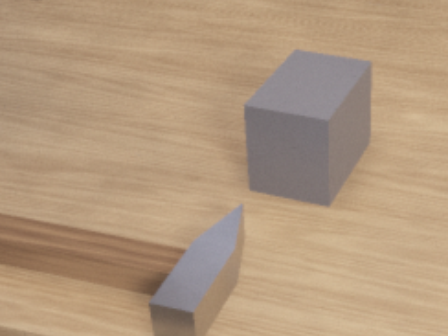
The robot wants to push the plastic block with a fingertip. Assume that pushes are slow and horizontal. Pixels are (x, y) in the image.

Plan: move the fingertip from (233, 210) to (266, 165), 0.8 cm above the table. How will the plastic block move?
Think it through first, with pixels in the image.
In the image, it goes mostly up.
The center of mass is at (311, 125). Projected to the push's height, it's at (312, 153).
The push's line passes left of the center of mass.
Pushing up, left of the center of mass, turns it clockwise.
Answer: It slides, and turns clockwise by about 20° (seen from above).
